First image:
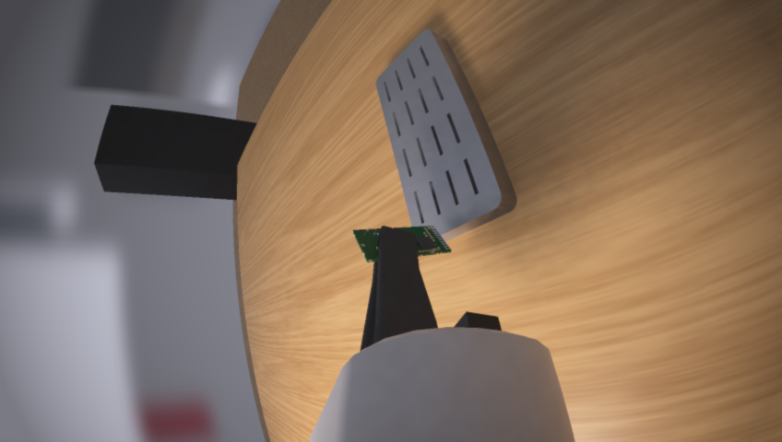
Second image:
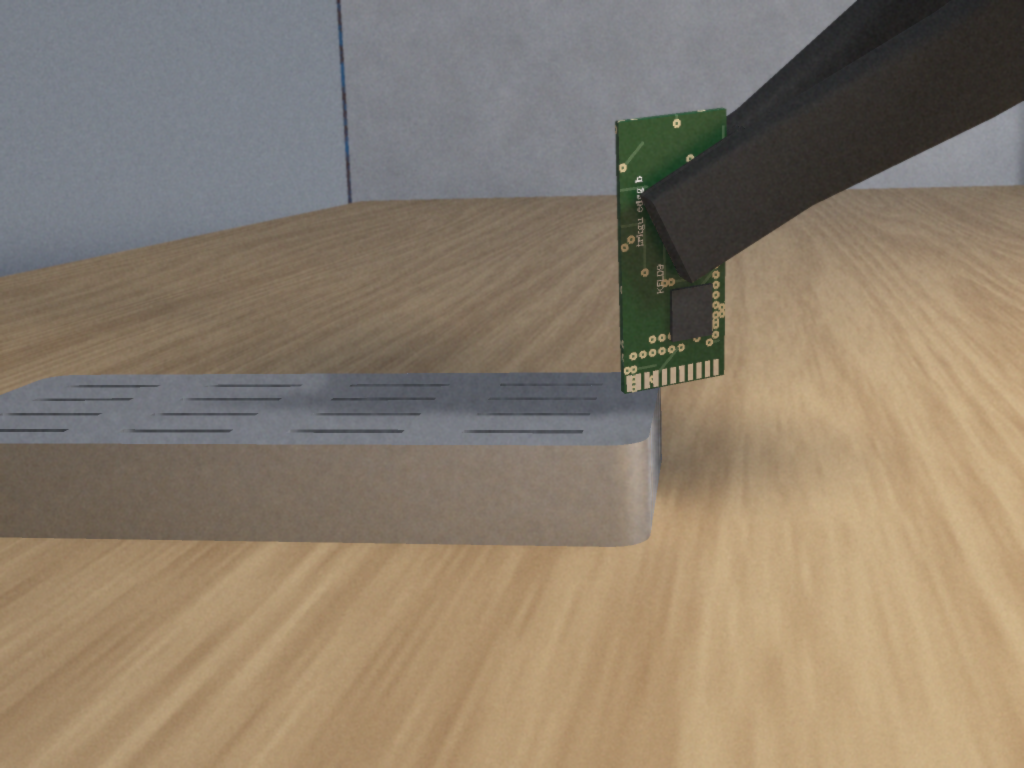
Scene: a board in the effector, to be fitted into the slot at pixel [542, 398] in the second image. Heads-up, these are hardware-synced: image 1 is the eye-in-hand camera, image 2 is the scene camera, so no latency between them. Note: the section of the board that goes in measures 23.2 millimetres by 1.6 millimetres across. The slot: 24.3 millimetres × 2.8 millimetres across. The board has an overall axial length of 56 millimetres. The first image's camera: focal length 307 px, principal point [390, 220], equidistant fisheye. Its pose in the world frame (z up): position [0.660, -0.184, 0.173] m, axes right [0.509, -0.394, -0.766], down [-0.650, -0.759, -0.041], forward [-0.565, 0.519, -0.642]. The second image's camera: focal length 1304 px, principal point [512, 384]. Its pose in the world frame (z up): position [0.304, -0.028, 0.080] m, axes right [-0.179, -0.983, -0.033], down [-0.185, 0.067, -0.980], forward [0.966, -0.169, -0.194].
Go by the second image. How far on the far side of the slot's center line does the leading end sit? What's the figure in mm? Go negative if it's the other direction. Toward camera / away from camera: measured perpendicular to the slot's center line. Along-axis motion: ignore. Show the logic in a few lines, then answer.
The second image: leading end at [673, 383], slot at [542, 398]
The first image: leading end at [442, 238], slot at [452, 187]
Let g be the gap along the axis, d the offset away from the second image's camera, and s the offset to the right in the second image
s ≈ 28.3 mm
In the second image it looks 2.4 mm out along the axis: 0.98 g + 0.21 d - 0.01 s = 2.4
In the first image it looks 0.0 mm out along the axis: 0.64 g - 0.6 d - 0.49 s = 0.0
Solving: g = 6.3 mm, d = -16.4 mm
=> -16.4

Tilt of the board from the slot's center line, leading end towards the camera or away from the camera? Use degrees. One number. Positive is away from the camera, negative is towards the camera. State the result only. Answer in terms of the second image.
11

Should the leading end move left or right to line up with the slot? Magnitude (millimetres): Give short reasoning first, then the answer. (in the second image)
Leading end at [673, 383], slot at [542, 398]
Gap along the axis ≈ 6.2 mm
Pushed straight in, it lands at [673, 412]
Its miss has a component of 130.7 px right
Scale that way ≈ 4.62 px/mm
Offset = 130.7 / 4.62 = 28.3 mm
=> 28.3 mm left

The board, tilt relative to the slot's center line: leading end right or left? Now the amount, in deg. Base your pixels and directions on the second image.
0°

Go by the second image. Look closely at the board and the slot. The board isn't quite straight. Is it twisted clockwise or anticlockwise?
anticlockwise

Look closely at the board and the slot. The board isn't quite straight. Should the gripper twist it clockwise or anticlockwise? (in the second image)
clockwise

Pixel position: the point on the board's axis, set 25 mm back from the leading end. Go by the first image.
[408, 241]

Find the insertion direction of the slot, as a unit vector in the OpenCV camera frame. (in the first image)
[0.77, 0.04, 0.64]

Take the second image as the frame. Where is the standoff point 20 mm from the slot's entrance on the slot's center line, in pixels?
[539, 310]

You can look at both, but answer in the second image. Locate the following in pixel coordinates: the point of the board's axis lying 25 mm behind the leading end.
[672, 268]

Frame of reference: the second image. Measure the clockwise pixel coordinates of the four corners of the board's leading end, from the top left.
[621, 391], [720, 372], [724, 375], [624, 394]

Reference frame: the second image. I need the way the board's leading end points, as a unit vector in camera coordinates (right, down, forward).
[0.05, 0.93, 0.37]

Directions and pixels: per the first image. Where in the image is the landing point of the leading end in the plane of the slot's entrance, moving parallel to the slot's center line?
[448, 238]
